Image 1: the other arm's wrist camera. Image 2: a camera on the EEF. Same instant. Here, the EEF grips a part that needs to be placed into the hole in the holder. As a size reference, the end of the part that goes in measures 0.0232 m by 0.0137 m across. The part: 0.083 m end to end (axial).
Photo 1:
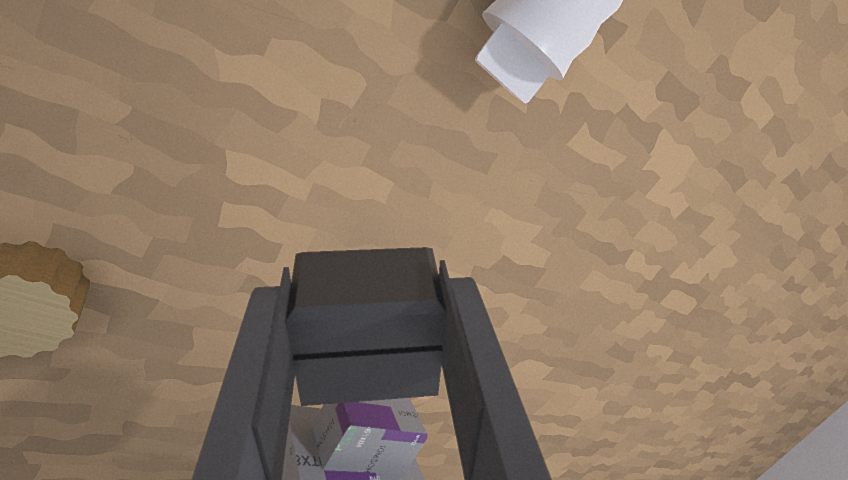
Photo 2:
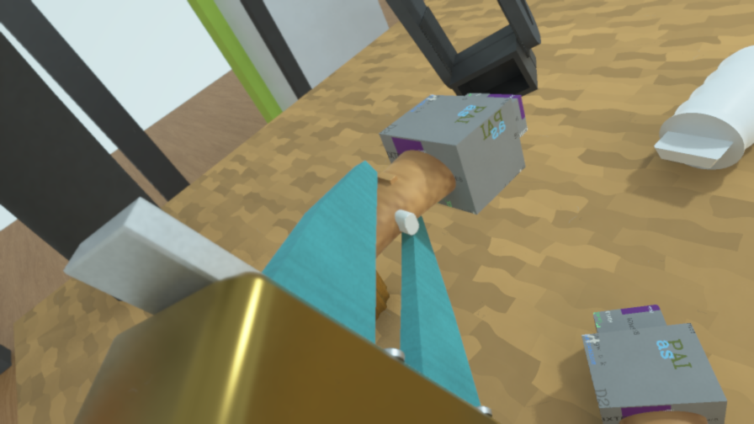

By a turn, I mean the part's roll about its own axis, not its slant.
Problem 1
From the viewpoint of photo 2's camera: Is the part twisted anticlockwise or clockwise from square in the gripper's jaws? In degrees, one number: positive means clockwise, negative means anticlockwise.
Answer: 6
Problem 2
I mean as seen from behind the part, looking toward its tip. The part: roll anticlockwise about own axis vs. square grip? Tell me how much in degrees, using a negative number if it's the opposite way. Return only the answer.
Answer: -6
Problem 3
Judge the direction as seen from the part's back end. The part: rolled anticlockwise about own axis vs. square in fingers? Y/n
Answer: No
